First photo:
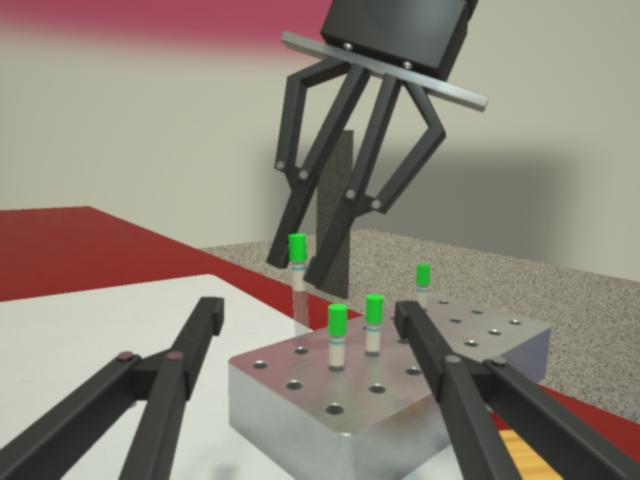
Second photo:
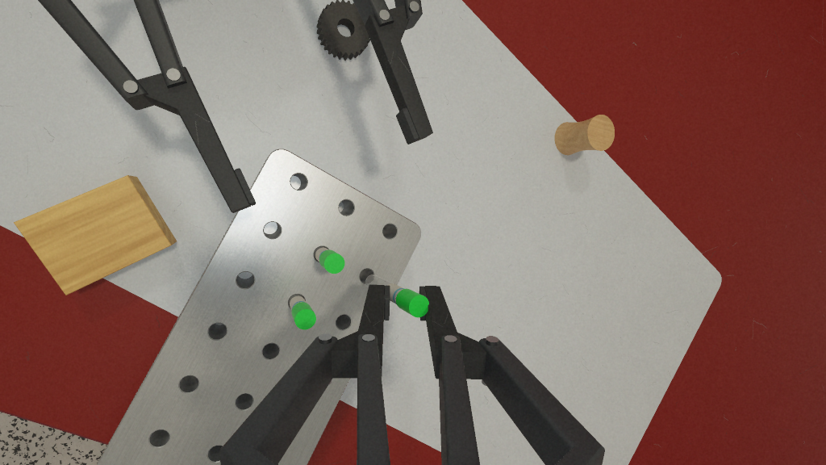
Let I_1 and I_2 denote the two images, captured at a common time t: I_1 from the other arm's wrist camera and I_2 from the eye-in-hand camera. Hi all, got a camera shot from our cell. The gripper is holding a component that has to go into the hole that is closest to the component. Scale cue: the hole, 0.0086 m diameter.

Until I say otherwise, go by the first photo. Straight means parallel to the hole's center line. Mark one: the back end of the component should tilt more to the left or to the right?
right
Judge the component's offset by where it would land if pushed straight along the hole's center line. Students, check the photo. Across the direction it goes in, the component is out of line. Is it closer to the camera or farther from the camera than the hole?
Farther
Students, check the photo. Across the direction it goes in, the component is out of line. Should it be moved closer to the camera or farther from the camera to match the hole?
Closer
